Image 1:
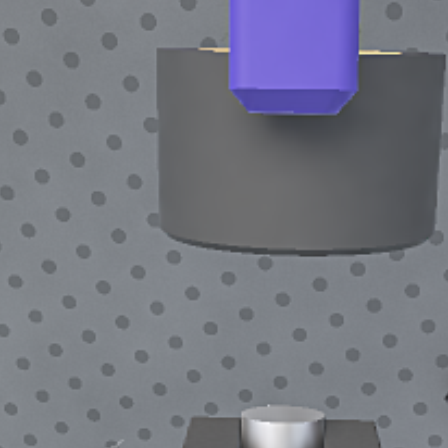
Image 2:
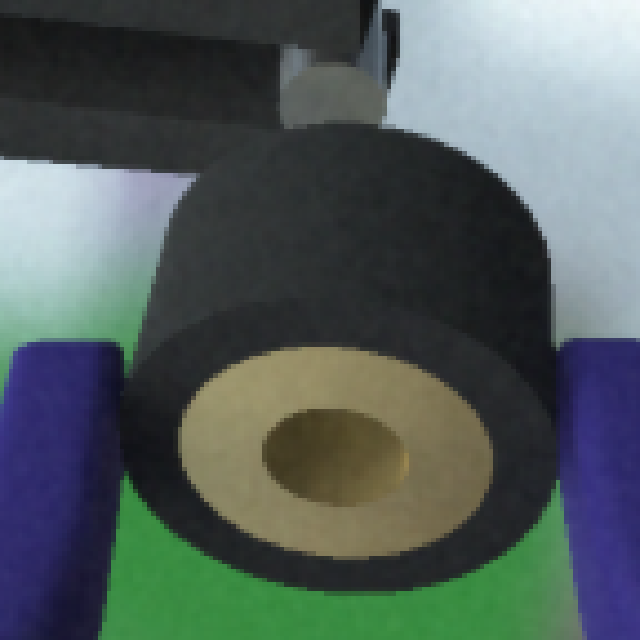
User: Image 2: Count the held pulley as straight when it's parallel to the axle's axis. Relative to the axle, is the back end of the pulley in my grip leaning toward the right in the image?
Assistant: No
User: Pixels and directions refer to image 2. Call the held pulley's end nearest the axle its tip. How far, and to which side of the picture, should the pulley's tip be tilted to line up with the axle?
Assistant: 5° to the left
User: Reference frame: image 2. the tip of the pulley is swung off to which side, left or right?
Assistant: right
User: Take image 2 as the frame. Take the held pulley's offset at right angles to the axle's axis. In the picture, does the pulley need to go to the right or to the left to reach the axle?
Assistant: It needs to go to the left.
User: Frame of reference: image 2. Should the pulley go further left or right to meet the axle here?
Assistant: left
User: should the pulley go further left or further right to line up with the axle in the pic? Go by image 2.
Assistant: further left
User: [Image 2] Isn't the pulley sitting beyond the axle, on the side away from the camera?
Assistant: Yes
